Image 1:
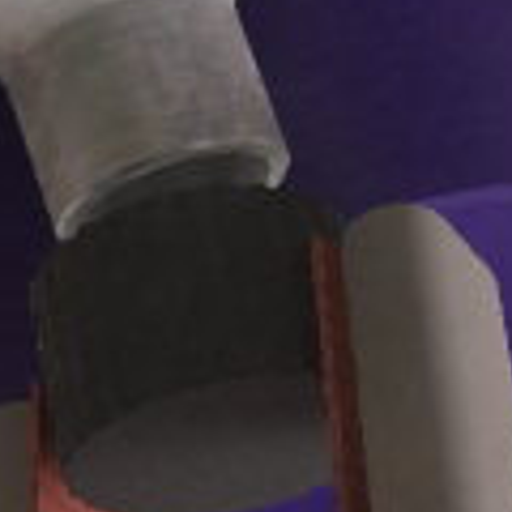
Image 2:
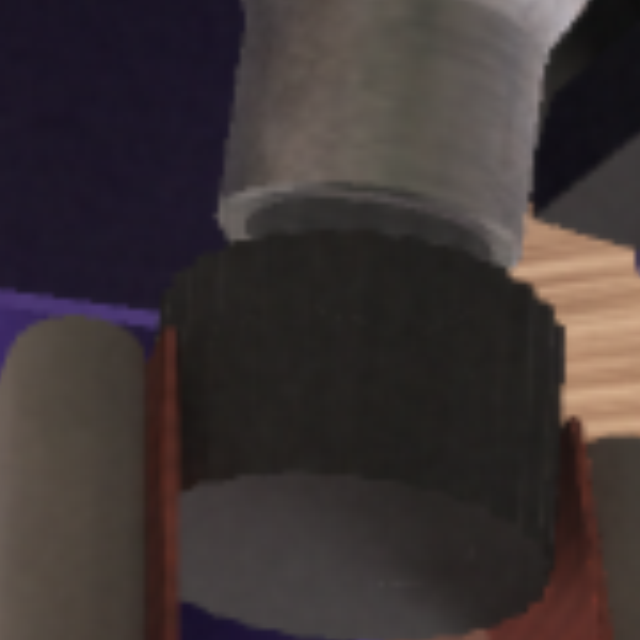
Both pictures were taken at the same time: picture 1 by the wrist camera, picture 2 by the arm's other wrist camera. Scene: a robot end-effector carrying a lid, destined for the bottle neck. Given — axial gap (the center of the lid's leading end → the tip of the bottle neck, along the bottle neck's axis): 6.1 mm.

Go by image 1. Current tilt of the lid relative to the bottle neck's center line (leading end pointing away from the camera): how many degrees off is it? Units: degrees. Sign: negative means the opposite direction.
10
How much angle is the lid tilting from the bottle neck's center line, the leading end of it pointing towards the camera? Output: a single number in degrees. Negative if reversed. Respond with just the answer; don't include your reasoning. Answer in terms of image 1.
-10
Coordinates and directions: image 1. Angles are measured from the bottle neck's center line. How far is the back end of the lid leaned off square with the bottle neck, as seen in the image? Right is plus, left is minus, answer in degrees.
-6°
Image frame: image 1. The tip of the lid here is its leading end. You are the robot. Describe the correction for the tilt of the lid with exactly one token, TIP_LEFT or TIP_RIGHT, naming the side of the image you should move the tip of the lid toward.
TIP_LEFT
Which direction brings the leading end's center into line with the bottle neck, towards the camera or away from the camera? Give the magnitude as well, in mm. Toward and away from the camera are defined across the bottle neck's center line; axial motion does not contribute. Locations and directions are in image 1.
1 mm away
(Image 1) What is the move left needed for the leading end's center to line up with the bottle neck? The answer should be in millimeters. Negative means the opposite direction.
-1
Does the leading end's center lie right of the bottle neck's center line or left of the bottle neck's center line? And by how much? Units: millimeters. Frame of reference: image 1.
1 mm left
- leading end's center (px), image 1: [192, 271]
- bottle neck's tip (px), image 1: [175, 201]
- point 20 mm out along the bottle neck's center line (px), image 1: [261, 442]
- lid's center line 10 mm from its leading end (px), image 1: [217, 389]
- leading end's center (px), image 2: [362, 333]
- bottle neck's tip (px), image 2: [368, 243]
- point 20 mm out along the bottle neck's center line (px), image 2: [326, 562]
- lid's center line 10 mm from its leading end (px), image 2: [348, 484]
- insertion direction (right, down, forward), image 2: [0.12, -0.97, 0.22]
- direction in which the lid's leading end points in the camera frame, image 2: [0.08, -0.91, 0.42]
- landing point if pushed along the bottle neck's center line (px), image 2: [375, 237]
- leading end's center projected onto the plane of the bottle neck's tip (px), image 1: [166, 198]
